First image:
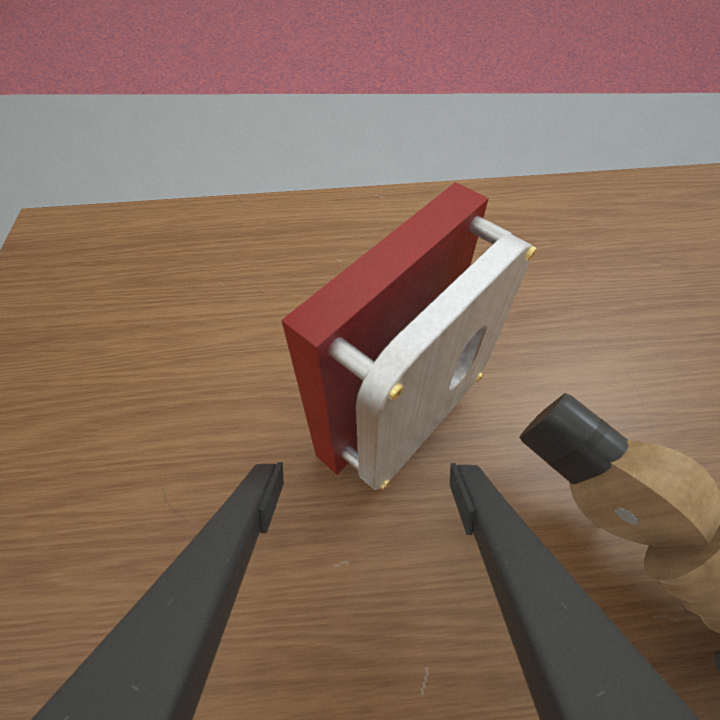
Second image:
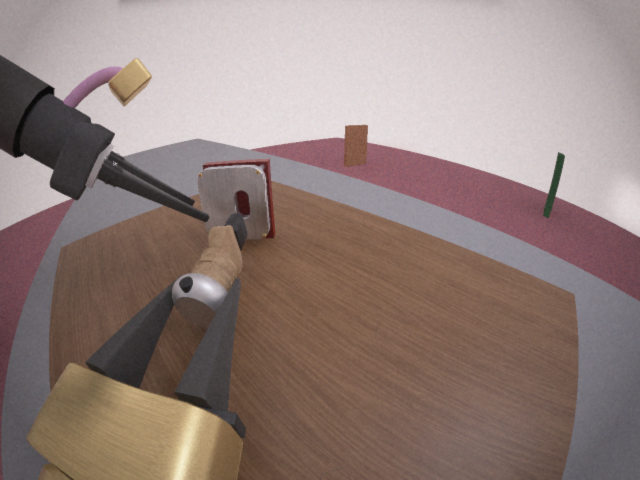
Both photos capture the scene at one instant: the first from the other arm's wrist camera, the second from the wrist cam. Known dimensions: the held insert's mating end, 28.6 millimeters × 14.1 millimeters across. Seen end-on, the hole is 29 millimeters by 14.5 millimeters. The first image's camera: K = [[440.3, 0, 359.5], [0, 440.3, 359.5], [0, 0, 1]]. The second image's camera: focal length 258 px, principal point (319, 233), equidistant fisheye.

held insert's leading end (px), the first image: (540, 416)
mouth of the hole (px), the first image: (467, 359)
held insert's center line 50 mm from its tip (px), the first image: (684, 534)
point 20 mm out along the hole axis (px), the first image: (522, 395)
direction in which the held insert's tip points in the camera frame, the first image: [-0.71, -0.64, 0.28]
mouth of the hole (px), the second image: (242, 204)
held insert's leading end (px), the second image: (238, 226)
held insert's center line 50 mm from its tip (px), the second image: (219, 263)
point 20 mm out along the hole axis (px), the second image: (236, 213)
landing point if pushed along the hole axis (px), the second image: (246, 213)
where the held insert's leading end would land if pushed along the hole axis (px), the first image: (468, 367)
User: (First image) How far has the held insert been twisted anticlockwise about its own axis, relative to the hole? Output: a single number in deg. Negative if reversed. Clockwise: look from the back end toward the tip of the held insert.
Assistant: 5
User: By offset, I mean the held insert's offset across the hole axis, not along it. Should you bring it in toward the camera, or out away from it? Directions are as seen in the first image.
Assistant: In toward the camera
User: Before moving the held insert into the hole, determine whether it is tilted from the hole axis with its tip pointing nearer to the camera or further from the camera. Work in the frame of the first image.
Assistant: nearer
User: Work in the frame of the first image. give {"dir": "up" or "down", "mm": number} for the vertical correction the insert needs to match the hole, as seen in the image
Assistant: {"dir": "up", "mm": 2}
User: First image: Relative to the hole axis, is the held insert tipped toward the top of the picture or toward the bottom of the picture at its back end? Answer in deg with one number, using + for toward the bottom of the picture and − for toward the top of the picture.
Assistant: 6
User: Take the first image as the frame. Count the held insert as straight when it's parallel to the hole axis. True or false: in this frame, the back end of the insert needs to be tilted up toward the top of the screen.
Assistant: True
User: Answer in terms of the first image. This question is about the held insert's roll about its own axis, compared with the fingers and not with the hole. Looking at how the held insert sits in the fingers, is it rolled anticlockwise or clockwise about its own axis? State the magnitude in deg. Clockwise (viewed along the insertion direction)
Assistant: anticlockwise, 5 degrees
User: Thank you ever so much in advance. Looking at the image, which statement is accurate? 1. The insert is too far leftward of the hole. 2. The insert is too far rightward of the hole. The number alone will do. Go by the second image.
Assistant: 2
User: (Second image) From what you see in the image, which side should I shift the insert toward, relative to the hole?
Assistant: The left
